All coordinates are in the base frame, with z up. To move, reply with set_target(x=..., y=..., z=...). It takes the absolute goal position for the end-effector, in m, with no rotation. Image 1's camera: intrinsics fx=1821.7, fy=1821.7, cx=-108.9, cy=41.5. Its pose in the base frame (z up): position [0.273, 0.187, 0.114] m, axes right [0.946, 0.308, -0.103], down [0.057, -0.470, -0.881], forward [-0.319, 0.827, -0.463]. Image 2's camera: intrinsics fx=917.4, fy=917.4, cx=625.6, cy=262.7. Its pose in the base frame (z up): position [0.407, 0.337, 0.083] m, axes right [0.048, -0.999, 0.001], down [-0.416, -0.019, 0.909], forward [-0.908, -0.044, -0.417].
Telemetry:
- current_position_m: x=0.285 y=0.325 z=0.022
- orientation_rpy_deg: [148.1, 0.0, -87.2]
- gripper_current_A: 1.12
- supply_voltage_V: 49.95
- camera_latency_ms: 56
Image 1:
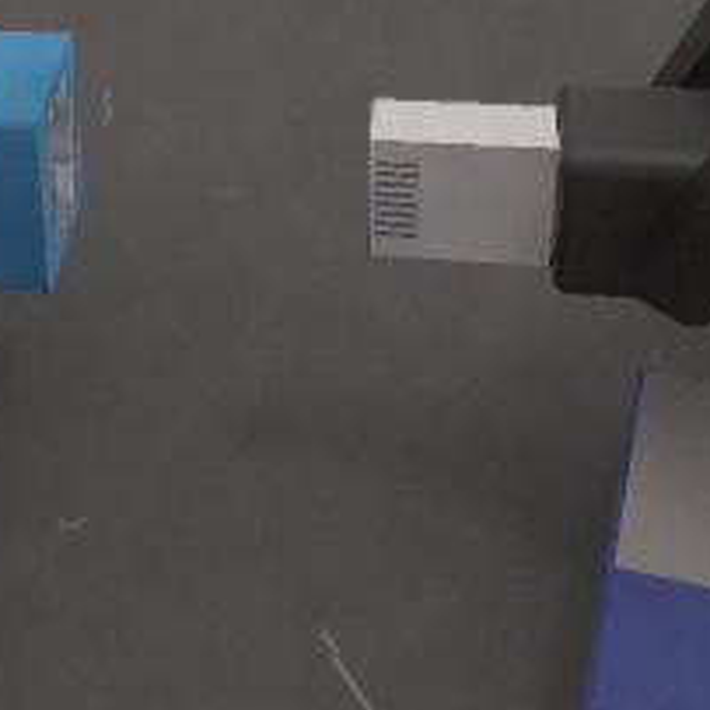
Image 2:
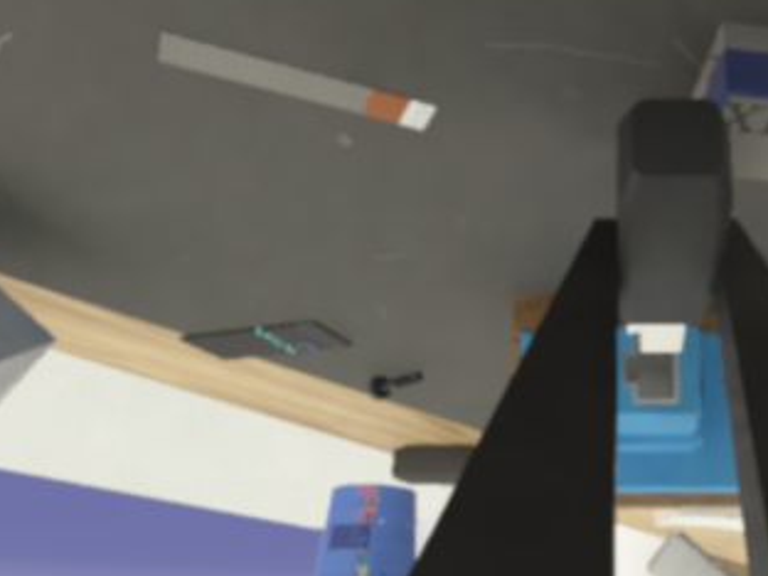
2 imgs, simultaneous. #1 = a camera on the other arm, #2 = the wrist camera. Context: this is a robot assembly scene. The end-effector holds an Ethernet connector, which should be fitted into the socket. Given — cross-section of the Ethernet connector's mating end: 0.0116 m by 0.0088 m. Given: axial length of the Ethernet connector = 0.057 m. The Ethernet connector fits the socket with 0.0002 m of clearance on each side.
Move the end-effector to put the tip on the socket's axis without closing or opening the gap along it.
set_target(x=0.285, y=0.325, z=0.022)

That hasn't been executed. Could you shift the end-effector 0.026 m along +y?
set_target(x=0.285, y=0.351, z=0.022)
